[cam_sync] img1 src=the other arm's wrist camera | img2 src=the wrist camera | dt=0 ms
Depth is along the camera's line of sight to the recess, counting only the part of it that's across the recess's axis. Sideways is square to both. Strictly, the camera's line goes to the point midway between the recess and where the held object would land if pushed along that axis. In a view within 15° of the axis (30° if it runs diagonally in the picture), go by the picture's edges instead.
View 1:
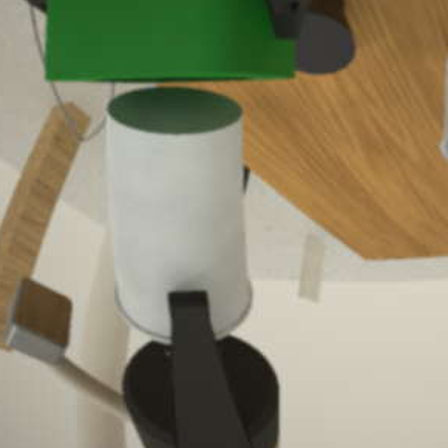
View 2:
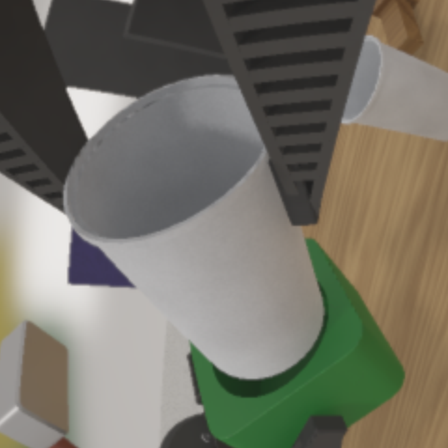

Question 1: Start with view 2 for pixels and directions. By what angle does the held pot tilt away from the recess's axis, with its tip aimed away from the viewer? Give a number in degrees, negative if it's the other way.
16

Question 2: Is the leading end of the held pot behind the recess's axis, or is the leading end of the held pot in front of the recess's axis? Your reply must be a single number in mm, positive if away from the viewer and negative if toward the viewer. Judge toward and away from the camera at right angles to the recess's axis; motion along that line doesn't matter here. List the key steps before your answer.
View 2: tip at (260, 318), recess at (266, 331)
View 1: tip at (174, 107), recess at (175, 80)
Let g be the gap along the axis, d the offset away from view 2's camera, and s the offset downward in view 2
s ≈ -1.8 mm
In view 2 it looks 4.2 mm out along the axis: 0.76 g + 0.65 d = 4.2
In view 1 it looks 8.0 mm out along the axis: 1.0 g - 0.02 d - 0.02 s = 8.0
Solving: g = 7.9 mm, d = -2.8 mm
Answer: -2.8

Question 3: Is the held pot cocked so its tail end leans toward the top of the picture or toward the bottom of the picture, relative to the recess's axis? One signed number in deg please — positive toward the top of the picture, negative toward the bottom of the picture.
9
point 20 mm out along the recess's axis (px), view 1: (178, 149)
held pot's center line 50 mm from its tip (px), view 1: (179, 244)
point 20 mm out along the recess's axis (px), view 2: (230, 298)
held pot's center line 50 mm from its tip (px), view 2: (200, 215)
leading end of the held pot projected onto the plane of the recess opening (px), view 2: (274, 330)
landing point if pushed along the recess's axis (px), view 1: (174, 80)
